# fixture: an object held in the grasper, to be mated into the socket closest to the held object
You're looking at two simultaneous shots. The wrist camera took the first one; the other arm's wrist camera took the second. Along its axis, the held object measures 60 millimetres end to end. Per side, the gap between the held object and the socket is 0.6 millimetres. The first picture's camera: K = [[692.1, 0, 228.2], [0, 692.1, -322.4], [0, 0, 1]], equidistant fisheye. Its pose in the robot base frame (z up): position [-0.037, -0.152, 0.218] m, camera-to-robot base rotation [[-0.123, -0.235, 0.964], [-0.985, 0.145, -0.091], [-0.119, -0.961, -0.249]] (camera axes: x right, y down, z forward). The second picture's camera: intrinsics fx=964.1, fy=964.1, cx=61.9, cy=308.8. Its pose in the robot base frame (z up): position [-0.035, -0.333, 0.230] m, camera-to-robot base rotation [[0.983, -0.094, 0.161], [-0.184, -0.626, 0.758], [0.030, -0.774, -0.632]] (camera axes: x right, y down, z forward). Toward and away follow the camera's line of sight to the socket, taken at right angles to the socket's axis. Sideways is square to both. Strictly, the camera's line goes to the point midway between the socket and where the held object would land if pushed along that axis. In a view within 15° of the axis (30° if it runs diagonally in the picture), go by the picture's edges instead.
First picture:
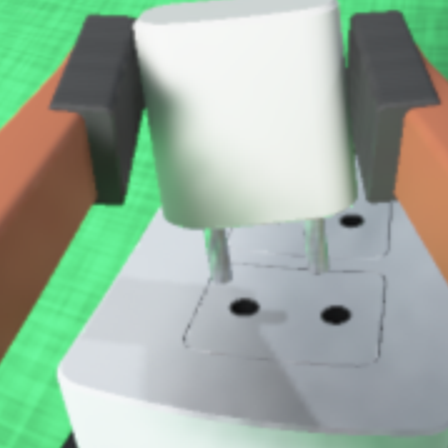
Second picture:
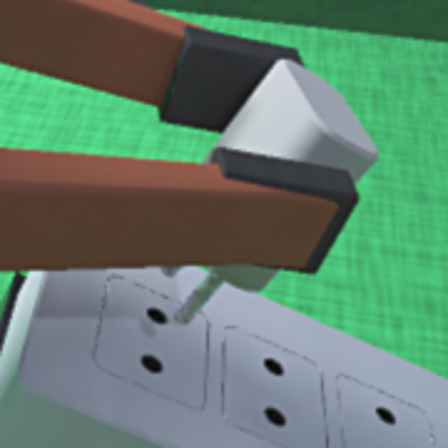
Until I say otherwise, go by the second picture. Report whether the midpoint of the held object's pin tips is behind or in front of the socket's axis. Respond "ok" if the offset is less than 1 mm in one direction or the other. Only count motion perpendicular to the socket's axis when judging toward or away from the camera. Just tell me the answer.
Behind

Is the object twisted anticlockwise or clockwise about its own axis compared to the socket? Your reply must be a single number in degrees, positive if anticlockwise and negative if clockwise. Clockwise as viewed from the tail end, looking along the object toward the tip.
+13

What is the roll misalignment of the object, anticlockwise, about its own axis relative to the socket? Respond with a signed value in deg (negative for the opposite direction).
+13

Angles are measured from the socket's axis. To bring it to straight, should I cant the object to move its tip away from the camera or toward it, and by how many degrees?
Tip away from the camera, 8°
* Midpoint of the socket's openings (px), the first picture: [289, 311]
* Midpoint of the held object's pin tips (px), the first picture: [270, 276]
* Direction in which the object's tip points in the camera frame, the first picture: [0.12, 0.96, -0.25]
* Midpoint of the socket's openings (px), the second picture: [154, 339]
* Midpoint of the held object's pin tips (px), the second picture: [173, 295]
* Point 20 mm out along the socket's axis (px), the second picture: [191, 285]
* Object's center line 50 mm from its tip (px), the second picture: [299, 140]
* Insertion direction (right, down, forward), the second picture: [-0.39, 0.68, 0.62]
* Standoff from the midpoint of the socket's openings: 12.3 mm
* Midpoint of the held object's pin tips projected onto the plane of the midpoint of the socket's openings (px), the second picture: [151, 328]
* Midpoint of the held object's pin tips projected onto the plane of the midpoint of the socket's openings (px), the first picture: [271, 314]

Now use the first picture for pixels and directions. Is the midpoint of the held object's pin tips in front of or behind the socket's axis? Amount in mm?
In front, 0.6 mm
